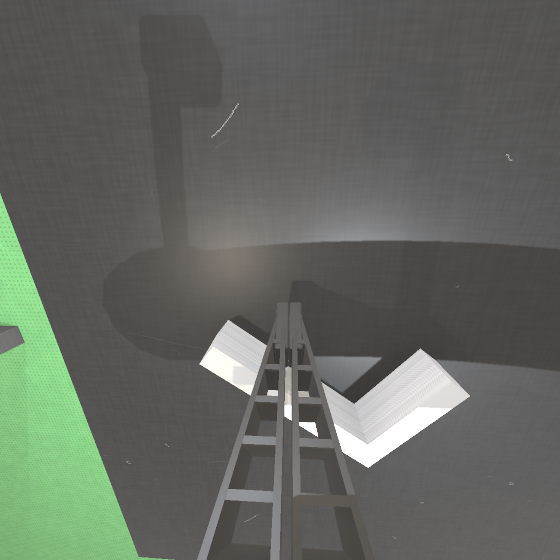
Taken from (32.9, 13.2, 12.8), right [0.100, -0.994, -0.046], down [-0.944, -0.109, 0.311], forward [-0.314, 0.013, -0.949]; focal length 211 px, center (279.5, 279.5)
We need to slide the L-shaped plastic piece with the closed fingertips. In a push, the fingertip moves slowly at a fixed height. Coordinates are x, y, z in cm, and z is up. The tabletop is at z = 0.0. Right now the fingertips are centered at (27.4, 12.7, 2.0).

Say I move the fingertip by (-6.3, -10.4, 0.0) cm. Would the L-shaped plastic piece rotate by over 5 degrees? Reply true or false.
true

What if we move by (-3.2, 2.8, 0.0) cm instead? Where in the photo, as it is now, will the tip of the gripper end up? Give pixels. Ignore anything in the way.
(238, 354)

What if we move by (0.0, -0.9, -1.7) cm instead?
(303, 302)

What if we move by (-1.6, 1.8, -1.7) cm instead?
(259, 319)

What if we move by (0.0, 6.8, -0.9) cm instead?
(179, 294)

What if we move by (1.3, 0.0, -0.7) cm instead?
(291, 288)
